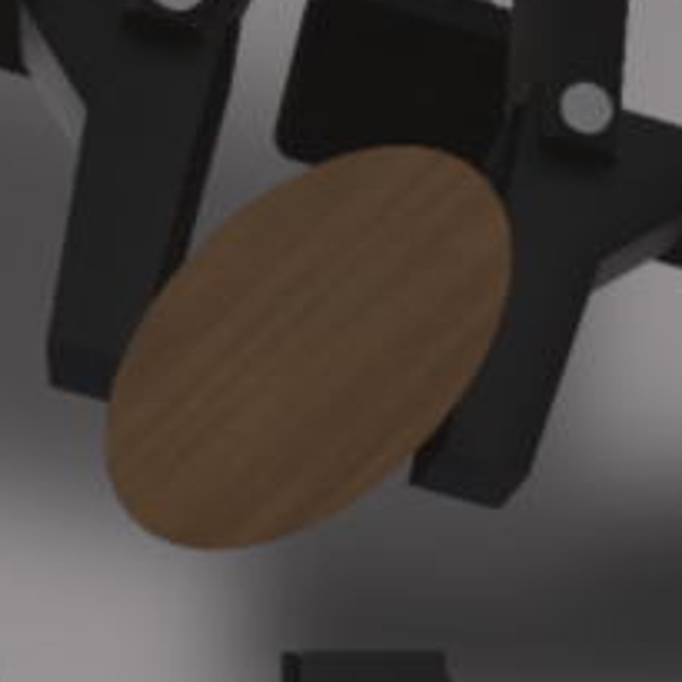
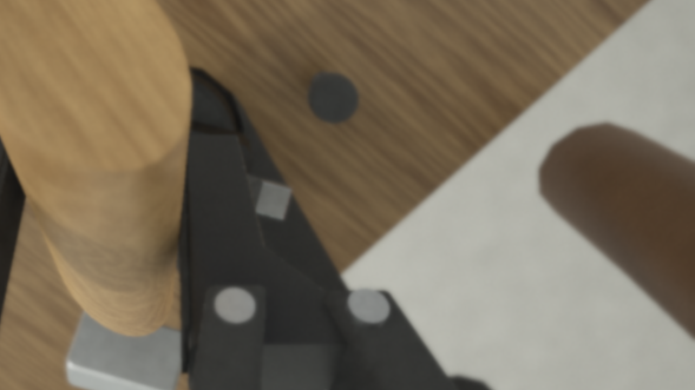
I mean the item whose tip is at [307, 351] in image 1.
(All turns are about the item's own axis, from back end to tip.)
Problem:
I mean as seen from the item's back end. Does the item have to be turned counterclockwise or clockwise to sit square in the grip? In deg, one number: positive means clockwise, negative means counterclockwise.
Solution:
32
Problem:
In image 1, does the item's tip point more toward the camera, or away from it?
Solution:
toward
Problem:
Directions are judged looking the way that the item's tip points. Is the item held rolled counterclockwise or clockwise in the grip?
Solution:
counterclockwise
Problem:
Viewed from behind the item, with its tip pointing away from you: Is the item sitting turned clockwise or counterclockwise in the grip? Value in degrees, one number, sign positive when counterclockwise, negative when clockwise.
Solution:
32
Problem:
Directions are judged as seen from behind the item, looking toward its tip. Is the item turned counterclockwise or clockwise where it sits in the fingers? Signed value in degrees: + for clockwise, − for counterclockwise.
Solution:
-32
